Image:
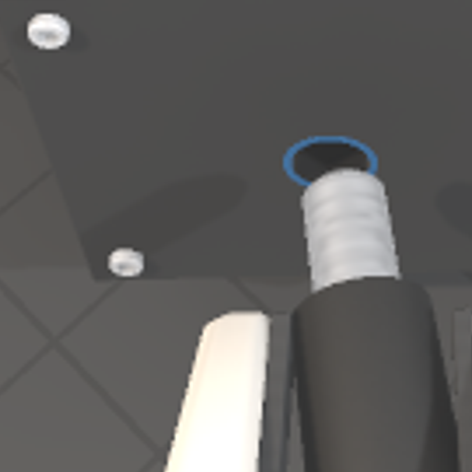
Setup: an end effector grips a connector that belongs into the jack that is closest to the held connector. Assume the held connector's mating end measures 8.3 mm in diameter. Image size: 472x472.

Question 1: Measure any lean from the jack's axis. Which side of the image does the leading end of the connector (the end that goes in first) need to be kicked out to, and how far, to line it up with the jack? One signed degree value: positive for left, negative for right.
-8.5°
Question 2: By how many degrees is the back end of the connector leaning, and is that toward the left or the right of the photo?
8.5°, toward the right.
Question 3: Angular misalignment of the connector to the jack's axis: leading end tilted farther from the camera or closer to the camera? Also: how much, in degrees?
farther, 0.8 deg
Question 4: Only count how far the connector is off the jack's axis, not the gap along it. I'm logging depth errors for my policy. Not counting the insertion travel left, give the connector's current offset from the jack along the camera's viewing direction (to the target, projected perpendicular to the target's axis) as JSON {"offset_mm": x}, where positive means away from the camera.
{"offset_mm": -8}
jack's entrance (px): [330, 163]
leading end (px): [342, 185]
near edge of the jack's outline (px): [331, 140]
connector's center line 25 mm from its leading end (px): [379, 435]
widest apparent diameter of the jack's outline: 79 px
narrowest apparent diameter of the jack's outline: 45 px
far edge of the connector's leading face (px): [341, 201]
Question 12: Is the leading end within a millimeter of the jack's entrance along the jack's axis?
no
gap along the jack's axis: 7 mm
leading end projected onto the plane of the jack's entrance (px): [343, 122]
